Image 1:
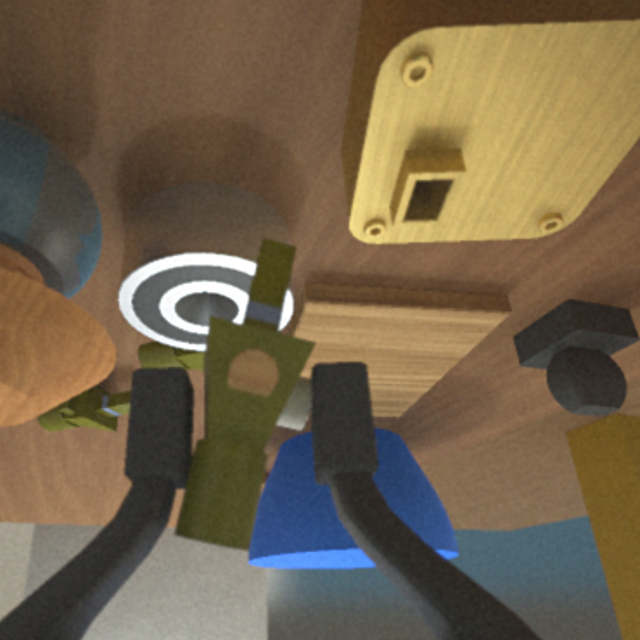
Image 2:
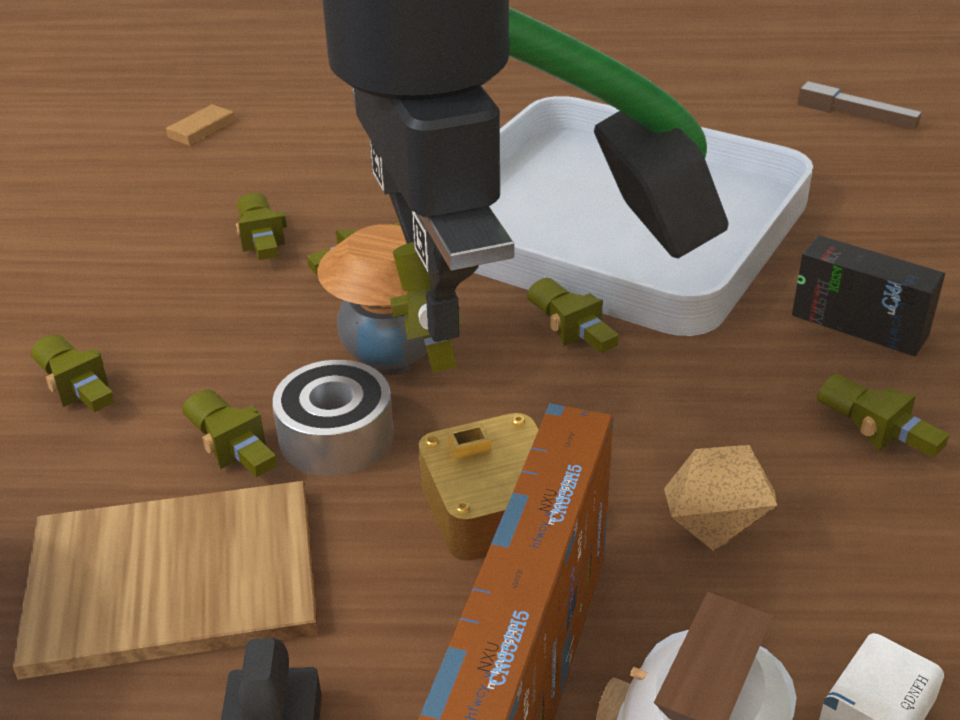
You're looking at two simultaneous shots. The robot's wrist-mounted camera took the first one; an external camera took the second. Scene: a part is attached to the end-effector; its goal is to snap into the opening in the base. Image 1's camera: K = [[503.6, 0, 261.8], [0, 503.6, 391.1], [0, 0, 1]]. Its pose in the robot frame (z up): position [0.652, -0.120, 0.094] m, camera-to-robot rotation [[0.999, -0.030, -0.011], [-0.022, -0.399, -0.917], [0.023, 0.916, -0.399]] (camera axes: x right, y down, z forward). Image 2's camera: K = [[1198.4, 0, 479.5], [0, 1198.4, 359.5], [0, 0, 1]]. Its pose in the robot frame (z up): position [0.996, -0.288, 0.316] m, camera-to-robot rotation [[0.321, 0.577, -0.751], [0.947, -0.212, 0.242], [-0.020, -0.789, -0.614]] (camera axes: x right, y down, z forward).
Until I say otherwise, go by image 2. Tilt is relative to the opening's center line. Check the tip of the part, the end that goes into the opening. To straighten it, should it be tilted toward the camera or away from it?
Away from it
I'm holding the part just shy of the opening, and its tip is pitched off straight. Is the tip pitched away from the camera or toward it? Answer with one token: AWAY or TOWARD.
TOWARD
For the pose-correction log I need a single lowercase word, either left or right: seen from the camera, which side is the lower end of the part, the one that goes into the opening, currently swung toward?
right
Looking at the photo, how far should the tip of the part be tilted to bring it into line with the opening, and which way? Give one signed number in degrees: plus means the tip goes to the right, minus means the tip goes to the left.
-11°
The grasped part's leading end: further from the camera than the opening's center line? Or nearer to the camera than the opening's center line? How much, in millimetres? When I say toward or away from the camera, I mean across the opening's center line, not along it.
27.2 mm further
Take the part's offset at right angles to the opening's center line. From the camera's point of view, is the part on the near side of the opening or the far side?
The far side.
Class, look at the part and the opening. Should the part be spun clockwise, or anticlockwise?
anticlockwise
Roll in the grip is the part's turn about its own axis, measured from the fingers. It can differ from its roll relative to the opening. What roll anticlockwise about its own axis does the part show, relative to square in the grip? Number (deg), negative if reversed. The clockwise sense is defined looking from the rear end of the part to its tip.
-10
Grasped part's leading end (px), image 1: (275, 255)
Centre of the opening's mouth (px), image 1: (427, 201)
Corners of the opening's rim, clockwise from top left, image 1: (416, 181), (454, 179), (437, 220), (403, 221)
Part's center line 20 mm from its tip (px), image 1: (251, 360)
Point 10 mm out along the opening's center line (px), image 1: (436, 245)
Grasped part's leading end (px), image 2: (444, 366)
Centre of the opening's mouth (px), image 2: (469, 435)
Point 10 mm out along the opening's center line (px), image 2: (468, 414)
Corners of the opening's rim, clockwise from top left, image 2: (453, 432), (479, 426), (485, 437), (458, 444)
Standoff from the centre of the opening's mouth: 10.9 mm
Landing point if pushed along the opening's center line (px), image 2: (445, 389)
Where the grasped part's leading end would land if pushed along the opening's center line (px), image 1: (273, 207)
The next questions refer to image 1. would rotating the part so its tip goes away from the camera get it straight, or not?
yes
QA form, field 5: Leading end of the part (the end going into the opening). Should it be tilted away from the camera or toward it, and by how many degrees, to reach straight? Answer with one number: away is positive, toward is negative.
4°
